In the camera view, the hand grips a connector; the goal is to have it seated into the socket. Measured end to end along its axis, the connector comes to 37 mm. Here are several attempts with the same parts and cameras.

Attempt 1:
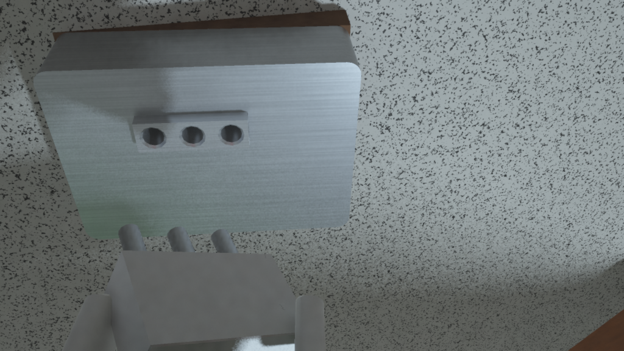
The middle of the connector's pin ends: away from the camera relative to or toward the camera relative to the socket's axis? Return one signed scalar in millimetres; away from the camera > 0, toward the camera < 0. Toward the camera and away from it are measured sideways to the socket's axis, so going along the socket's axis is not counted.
-2.6

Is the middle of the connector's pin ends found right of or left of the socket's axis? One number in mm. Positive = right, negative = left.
-0.7

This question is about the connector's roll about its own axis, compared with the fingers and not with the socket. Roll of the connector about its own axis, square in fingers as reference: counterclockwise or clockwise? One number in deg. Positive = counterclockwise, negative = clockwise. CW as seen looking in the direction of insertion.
-29

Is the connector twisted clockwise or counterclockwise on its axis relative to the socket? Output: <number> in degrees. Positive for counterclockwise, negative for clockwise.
-28
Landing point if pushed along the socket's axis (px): (190, 129)

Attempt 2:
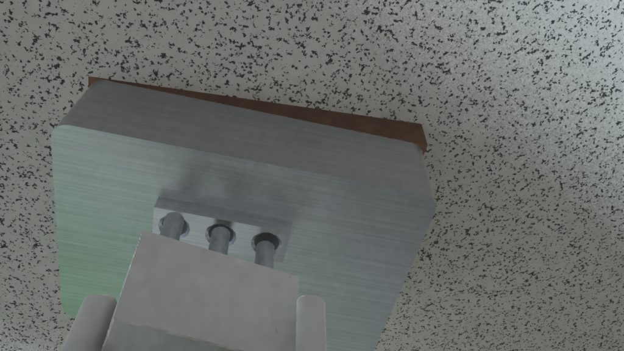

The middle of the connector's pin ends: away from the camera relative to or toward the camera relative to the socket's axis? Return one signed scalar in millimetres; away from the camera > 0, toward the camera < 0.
-2.6

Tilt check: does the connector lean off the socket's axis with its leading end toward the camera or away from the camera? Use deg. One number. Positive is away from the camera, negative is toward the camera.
-1

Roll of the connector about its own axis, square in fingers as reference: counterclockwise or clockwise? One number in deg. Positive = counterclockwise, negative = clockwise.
-24

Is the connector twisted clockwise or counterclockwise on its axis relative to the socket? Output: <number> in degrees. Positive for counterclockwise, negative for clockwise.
-12
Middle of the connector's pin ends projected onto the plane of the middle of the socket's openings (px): (222, 228)

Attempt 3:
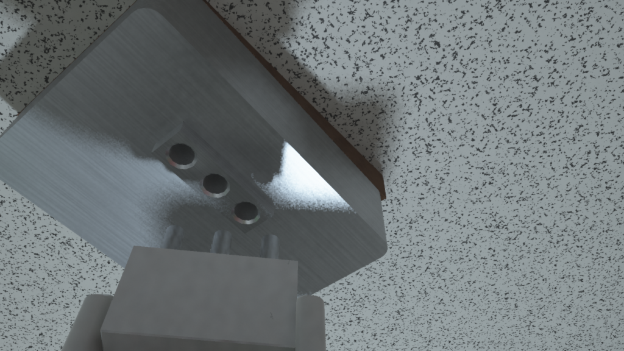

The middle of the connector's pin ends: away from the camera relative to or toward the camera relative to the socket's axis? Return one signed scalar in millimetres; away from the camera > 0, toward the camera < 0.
5.8

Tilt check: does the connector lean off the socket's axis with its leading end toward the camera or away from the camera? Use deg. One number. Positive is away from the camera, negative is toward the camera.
3

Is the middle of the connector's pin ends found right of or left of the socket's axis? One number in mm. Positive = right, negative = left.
5.1

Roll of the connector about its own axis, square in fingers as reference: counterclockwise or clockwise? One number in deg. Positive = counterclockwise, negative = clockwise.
-7

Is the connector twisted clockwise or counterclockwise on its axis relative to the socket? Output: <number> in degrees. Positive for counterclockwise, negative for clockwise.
44
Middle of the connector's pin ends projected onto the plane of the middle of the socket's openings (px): (229, 206)
